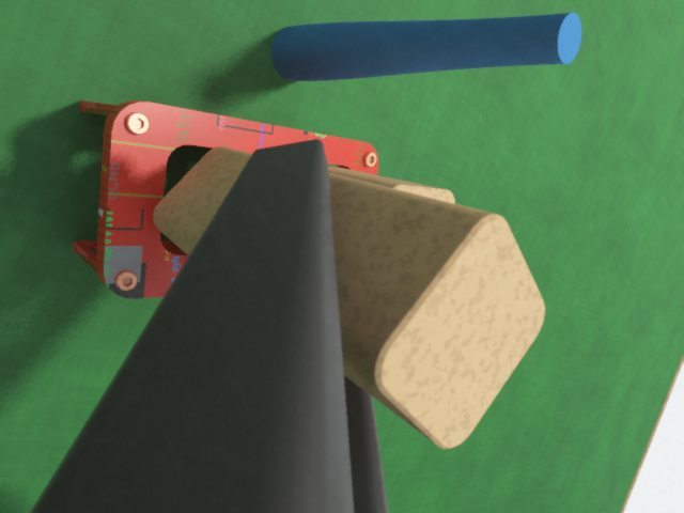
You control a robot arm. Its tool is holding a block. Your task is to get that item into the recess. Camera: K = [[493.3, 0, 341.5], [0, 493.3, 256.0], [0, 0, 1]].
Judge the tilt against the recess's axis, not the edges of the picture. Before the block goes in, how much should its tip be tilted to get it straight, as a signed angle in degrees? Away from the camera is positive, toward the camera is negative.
-3°
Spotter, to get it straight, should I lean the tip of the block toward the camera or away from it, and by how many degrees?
Toward the camera, 3°
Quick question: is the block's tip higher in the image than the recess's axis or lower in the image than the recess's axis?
lower
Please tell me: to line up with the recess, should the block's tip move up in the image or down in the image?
up
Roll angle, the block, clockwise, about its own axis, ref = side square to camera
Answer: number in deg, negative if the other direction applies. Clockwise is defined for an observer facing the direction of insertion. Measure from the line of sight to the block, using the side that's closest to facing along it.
+17
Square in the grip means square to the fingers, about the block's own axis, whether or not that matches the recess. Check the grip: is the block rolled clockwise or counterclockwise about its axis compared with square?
counterclockwise
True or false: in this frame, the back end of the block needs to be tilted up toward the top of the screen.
True
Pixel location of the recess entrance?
(216, 203)
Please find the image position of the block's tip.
(219, 212)
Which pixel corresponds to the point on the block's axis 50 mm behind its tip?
(321, 264)
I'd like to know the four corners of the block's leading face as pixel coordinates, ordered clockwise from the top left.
(220, 141), (280, 209), (218, 279), (147, 216)
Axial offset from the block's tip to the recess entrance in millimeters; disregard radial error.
4.2 mm
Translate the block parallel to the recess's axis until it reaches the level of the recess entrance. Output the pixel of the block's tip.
(212, 209)
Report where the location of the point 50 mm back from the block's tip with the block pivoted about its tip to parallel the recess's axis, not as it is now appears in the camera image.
(334, 261)
